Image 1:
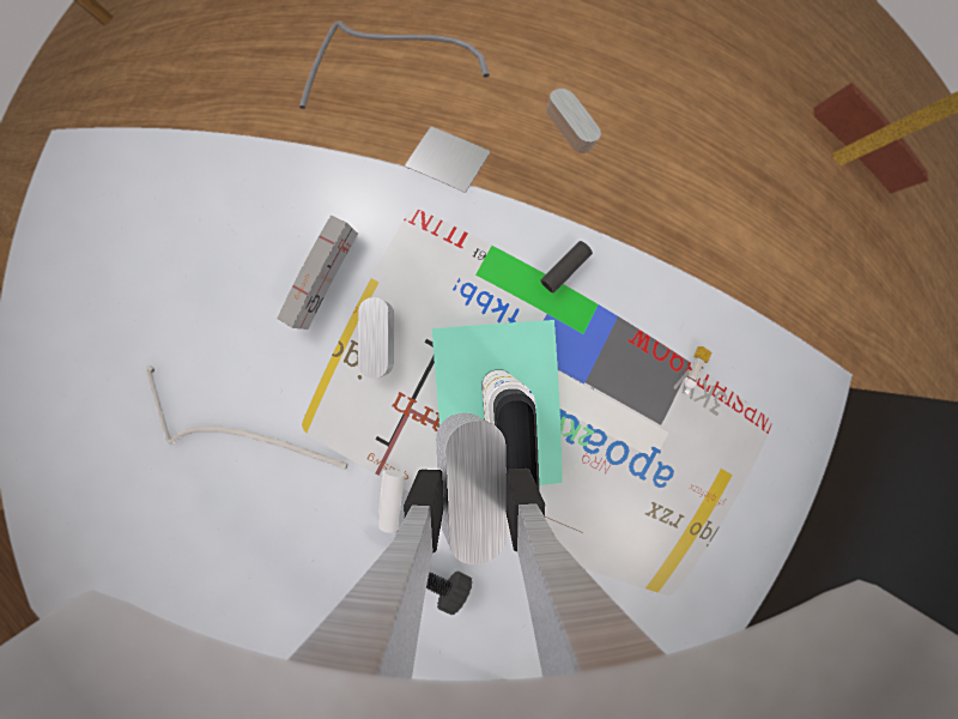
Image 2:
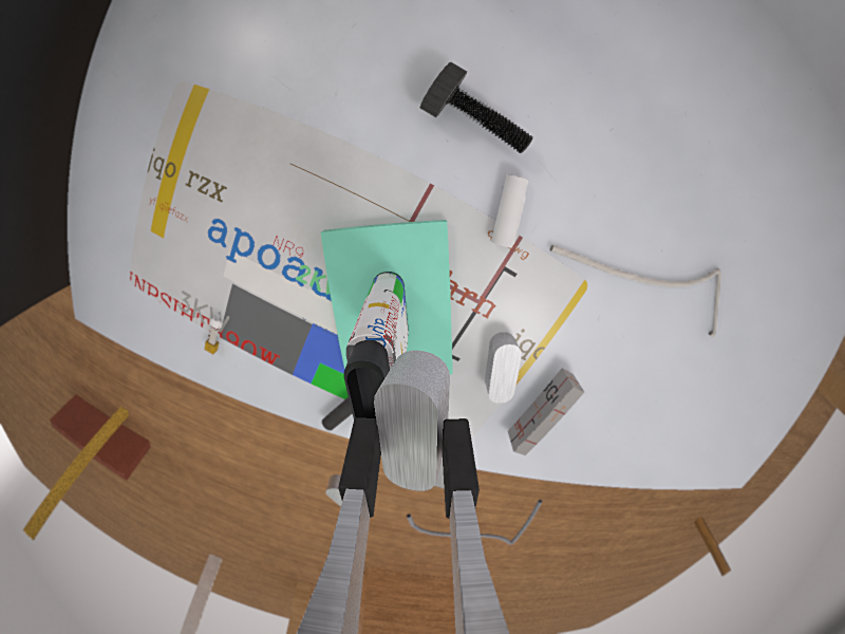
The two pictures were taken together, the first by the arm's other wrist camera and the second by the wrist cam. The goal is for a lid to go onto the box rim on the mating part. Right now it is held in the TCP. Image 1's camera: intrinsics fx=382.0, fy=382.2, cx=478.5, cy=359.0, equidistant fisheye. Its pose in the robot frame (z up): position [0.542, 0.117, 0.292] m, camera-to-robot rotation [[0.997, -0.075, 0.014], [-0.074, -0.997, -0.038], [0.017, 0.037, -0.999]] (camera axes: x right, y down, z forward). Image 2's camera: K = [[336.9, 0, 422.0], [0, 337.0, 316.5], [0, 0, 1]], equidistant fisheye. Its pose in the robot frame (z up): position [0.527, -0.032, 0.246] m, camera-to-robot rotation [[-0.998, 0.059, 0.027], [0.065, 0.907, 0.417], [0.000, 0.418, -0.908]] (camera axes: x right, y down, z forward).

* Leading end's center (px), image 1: [464, 480]
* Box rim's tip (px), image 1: [518, 452]
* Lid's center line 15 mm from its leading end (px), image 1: [473, 491]
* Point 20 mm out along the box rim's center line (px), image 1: [524, 466]
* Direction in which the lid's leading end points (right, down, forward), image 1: [-0.27, -0.01, 0.96]
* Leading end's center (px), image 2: [422, 409]
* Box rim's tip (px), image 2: [370, 409]
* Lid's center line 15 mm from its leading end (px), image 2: [412, 433]
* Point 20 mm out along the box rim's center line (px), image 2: [364, 440]
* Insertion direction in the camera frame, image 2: [0.00, -0.42, 0.91]
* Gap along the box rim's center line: 10 mm
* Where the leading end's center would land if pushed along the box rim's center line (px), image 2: [422, 395]
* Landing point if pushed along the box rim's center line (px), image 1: [464, 473]

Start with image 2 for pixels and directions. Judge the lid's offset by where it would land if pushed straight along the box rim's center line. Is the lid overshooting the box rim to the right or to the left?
right

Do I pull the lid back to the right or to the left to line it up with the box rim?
left

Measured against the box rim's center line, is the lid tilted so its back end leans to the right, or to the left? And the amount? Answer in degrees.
15 deg left

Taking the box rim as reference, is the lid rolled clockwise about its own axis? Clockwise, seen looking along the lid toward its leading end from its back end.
Yes

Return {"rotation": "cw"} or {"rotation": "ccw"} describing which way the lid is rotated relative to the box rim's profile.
{"rotation": "cw"}

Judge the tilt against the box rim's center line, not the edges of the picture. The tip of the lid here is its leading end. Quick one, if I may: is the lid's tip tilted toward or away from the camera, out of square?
Toward

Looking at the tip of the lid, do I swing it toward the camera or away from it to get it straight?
Away

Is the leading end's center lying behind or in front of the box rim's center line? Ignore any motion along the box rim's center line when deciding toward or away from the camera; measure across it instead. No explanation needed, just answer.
In front
